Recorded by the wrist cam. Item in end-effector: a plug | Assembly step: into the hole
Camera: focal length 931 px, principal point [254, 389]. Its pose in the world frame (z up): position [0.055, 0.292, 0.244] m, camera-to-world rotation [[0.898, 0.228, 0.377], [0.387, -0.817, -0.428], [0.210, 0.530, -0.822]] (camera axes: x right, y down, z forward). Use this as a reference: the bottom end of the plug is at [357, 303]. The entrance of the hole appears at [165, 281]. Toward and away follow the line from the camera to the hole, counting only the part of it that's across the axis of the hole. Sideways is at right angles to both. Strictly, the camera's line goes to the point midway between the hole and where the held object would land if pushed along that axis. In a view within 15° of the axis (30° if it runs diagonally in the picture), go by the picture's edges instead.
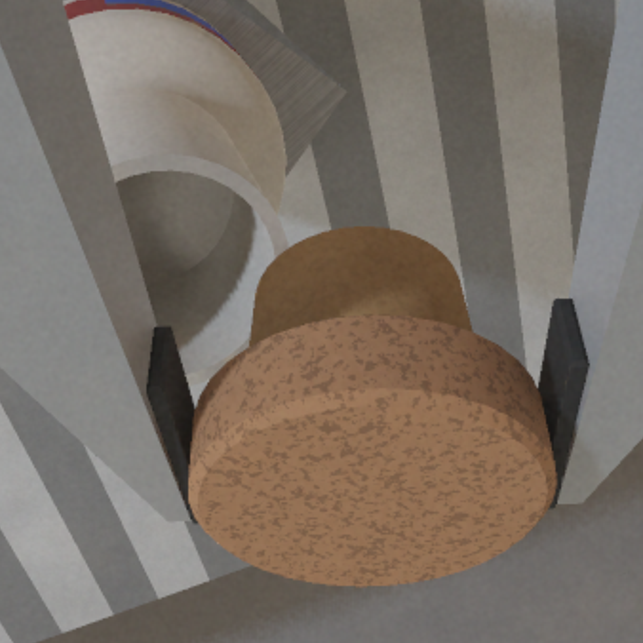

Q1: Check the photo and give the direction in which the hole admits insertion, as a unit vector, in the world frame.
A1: [0.00, 0.00, -1.00]
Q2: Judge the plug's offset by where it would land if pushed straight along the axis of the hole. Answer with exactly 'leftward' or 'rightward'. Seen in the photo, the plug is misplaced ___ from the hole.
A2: rightward
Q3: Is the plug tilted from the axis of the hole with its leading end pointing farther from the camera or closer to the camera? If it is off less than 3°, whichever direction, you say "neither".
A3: Closer
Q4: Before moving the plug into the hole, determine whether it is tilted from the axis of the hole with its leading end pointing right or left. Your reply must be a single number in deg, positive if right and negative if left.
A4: 19.4
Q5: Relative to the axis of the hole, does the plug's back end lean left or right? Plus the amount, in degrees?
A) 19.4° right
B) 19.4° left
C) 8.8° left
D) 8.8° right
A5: B
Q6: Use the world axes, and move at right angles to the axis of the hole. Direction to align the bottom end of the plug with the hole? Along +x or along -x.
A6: -x
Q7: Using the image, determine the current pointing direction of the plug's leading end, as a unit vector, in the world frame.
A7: [0.07, 0.39, -0.92]
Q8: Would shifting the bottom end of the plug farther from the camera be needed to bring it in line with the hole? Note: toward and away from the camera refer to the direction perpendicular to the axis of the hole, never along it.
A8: No
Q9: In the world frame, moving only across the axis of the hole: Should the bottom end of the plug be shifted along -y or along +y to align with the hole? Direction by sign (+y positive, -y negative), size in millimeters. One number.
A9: -6.5
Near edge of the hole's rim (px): [111, 184]
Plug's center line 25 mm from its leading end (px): [368, 489]
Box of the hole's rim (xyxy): [49, 171, 275, 377]
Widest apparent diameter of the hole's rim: 228 px
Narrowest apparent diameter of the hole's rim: 205 px
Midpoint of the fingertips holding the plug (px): [368, 486]
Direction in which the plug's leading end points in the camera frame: [0.02, -0.79, 0.62]
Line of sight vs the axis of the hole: 26.6°
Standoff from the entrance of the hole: 6.1 mm
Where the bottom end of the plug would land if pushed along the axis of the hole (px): [341, 280]
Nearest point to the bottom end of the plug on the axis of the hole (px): [172, 305]
